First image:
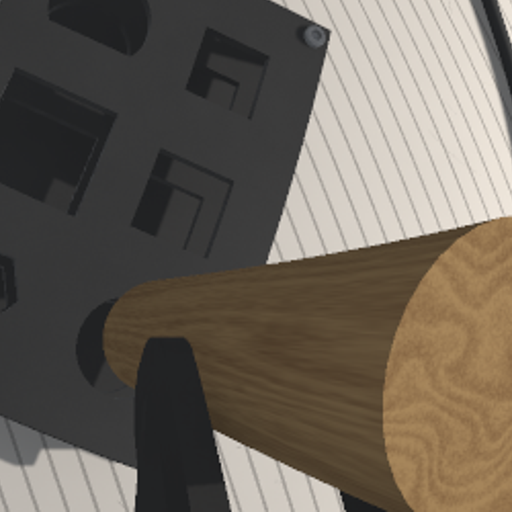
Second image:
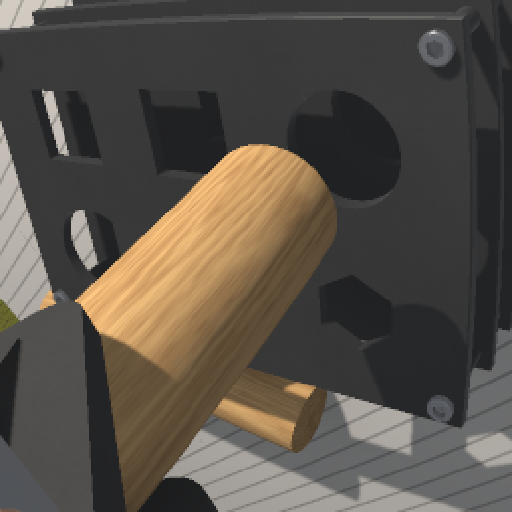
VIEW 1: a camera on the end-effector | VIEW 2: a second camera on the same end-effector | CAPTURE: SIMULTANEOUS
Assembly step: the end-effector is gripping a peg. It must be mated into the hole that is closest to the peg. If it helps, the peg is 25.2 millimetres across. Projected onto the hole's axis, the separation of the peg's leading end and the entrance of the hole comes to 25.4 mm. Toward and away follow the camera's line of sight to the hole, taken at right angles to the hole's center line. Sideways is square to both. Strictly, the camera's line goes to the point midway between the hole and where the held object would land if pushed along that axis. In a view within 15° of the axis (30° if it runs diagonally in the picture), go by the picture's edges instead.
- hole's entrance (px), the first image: (127, 347)
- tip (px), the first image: (159, 336)
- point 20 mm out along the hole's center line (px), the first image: (151, 347)
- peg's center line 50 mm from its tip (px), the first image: (235, 349)
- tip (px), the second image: (272, 207)
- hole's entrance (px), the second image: (341, 150)
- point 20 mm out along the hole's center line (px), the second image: (296, 192)
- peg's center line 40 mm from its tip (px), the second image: (154, 345)
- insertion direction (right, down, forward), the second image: [0.67, -0.46, 0.59]
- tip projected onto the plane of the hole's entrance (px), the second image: (333, 153)
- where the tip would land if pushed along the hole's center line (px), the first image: (127, 338)
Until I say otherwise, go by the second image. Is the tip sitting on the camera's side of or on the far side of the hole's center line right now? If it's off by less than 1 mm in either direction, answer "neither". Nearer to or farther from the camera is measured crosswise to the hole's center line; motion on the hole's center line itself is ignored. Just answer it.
far side
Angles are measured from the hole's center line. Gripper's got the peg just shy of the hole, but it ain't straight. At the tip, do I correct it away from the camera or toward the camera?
Toward
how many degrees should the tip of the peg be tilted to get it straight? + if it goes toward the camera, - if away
+2°
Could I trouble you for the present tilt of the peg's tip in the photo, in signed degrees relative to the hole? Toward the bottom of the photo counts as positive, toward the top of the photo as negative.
-5°
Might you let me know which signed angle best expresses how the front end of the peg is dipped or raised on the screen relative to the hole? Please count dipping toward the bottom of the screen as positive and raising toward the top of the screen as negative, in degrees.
-5°
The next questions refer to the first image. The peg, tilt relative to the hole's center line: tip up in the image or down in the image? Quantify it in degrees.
up, 3 deg
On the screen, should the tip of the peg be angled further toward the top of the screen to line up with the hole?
No
